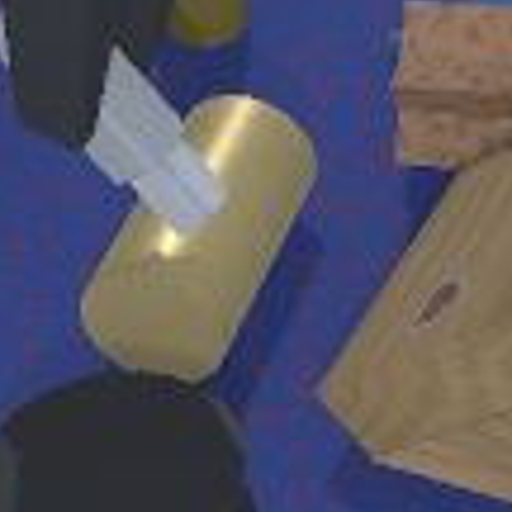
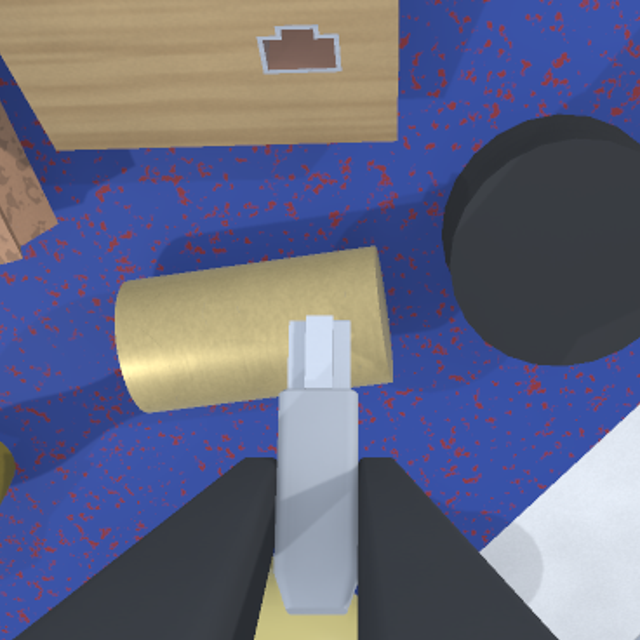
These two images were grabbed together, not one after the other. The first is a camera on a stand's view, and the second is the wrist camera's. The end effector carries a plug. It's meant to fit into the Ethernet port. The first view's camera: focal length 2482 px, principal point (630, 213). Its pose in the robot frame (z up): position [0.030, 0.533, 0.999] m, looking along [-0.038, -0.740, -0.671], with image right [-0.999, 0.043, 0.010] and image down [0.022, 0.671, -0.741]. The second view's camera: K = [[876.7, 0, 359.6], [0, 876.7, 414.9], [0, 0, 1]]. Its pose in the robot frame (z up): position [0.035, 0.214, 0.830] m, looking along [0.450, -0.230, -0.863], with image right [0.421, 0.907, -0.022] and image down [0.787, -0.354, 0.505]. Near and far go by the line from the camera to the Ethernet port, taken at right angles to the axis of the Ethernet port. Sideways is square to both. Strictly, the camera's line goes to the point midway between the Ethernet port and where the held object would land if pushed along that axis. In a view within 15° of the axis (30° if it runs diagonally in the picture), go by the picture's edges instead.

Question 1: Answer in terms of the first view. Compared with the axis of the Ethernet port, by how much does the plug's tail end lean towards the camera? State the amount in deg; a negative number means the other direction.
0.0
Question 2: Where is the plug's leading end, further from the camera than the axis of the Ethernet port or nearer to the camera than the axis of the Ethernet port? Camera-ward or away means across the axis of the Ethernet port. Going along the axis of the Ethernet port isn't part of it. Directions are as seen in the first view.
further
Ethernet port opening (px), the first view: (436, 302)
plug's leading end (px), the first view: (203, 213)
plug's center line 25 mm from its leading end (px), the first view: (118, 118)
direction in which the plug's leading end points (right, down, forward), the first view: [0.59, 0.73, 0.35]
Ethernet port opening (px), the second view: (300, 54)
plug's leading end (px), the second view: (320, 327)
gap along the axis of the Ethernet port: 37 mm
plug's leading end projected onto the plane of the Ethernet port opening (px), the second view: (322, 165)
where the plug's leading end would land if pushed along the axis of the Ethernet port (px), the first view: (325, 349)
